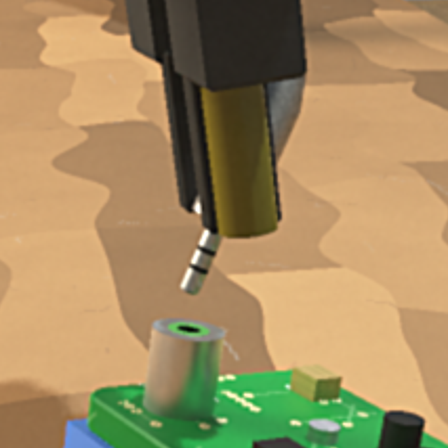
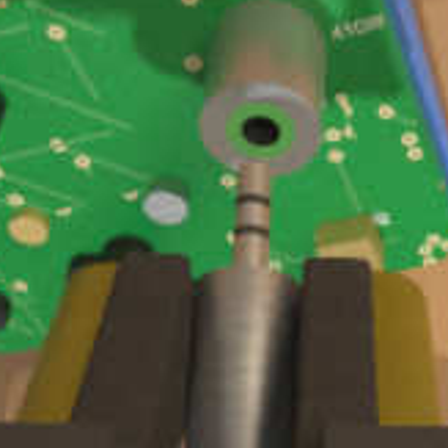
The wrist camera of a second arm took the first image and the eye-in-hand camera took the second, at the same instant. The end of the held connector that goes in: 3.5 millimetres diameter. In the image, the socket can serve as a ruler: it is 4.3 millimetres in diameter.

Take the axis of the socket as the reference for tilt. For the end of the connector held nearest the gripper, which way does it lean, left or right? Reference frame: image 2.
right
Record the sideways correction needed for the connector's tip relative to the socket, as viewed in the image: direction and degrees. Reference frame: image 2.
Right, 3°
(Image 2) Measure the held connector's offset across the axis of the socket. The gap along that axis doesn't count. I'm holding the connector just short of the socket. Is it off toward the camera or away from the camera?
It's off toward the camera.
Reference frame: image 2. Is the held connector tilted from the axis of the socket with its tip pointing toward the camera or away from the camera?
toward
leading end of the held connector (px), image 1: (188, 292)
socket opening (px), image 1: (188, 329)
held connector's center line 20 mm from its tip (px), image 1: (234, 188)
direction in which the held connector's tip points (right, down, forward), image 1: [-0.40, 0.89, 0.21]
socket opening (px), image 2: (260, 131)
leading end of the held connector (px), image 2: (254, 166)
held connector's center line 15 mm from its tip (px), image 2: (248, 299)
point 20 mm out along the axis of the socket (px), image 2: (245, 266)
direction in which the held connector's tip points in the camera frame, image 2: [-0.03, -0.91, 0.41]
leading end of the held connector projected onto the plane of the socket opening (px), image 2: (259, 124)
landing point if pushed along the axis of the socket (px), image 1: (183, 329)
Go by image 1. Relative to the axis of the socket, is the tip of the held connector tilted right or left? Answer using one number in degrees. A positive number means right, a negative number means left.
-16
